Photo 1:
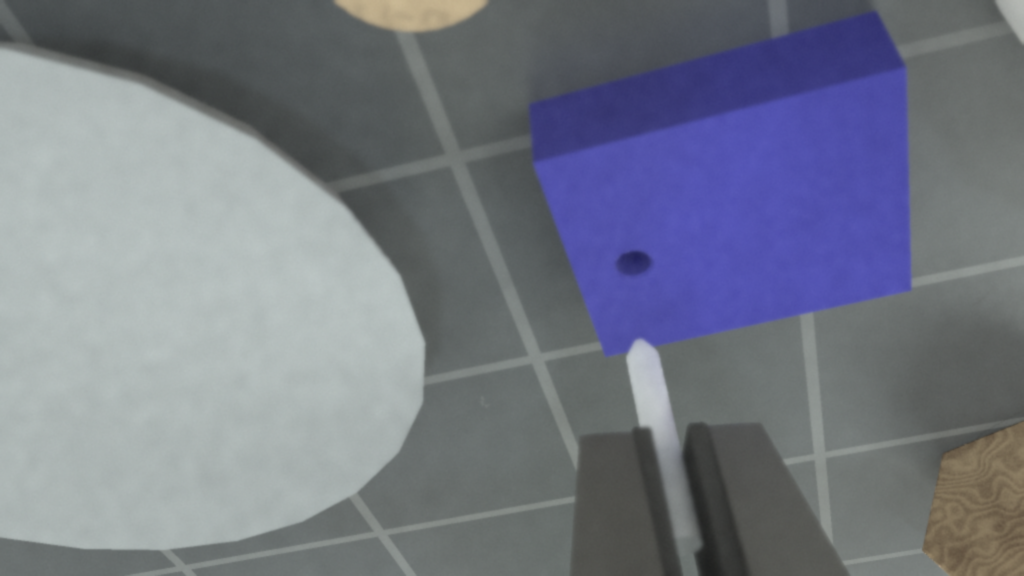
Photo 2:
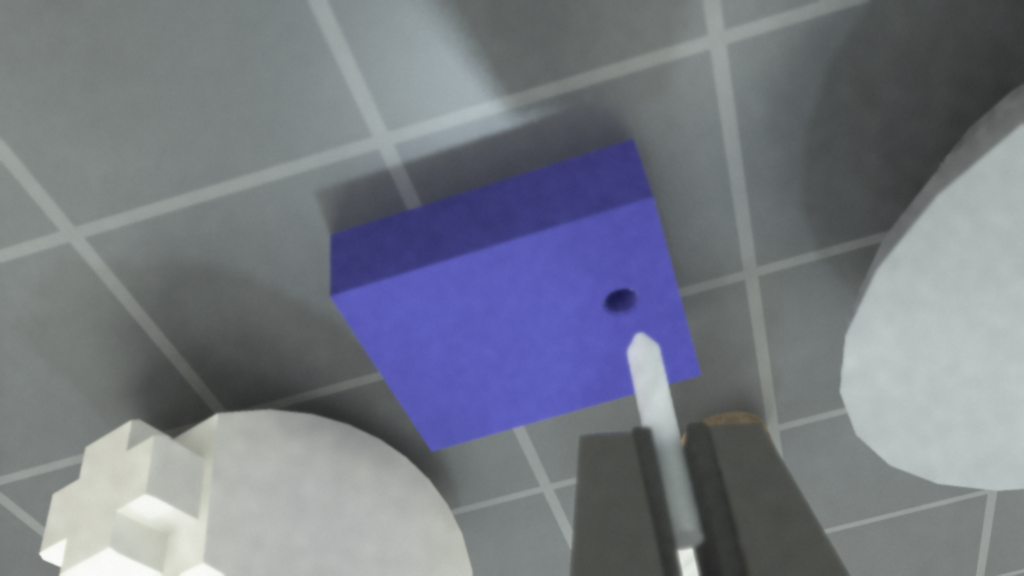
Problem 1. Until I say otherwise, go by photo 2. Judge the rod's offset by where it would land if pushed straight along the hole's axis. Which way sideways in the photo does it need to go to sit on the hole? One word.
left

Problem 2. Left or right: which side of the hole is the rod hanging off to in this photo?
right

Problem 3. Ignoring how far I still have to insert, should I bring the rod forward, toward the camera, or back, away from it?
I should bring it back.

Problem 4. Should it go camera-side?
No.

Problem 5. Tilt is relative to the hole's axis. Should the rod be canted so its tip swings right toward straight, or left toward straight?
Left

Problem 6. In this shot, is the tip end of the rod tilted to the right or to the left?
It's tilted to the right.

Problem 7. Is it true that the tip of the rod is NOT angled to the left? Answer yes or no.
yes
